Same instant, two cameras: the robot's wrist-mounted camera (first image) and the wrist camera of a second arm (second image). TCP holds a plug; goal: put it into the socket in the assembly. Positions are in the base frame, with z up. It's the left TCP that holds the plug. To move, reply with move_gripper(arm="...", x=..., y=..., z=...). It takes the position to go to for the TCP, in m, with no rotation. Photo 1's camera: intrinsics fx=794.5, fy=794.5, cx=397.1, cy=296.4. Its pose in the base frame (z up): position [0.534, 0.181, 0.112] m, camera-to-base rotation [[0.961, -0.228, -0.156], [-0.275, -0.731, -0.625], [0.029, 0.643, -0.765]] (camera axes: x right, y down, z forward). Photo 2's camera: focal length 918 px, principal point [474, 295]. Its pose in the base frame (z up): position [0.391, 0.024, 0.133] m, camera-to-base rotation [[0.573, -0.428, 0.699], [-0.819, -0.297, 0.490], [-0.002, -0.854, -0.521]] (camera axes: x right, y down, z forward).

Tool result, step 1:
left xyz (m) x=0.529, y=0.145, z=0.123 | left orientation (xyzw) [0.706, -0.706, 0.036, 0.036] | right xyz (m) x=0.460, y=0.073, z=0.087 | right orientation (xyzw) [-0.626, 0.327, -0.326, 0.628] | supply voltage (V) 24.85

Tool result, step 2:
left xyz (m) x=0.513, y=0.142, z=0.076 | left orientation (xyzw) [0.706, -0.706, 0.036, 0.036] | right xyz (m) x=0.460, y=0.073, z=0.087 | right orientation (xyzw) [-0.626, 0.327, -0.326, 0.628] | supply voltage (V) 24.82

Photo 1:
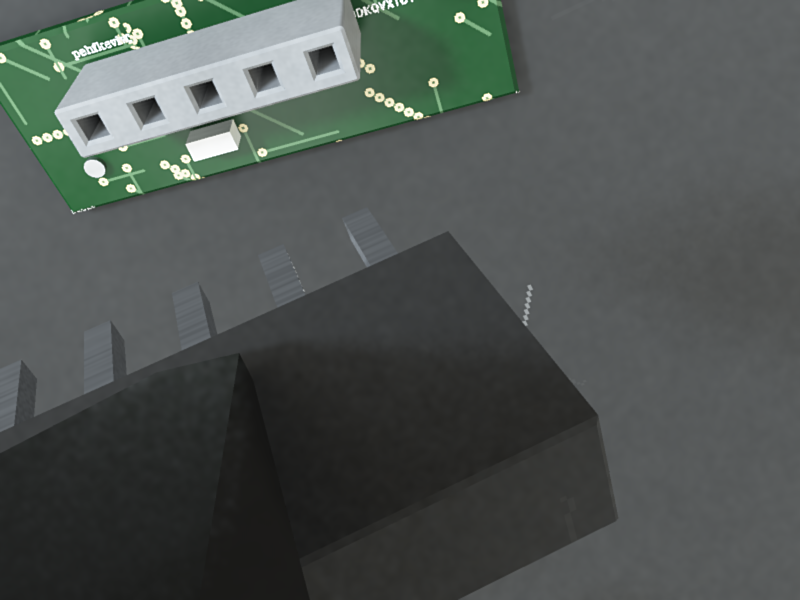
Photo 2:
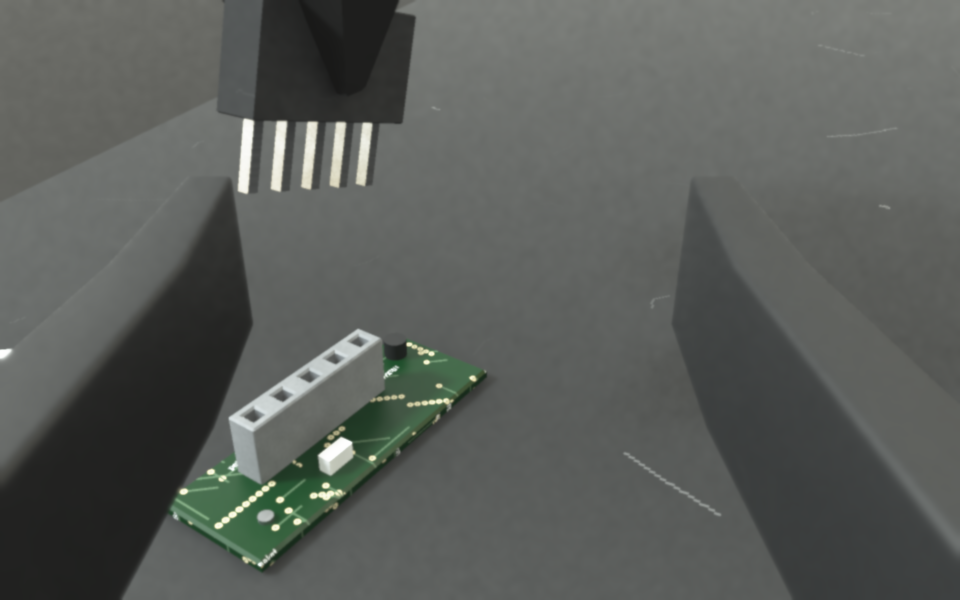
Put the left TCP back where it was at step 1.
move_gripper(arm="left", x=0.529, y=0.145, z=0.123)
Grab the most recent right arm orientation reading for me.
[-0.626, 0.327, -0.326, 0.628]
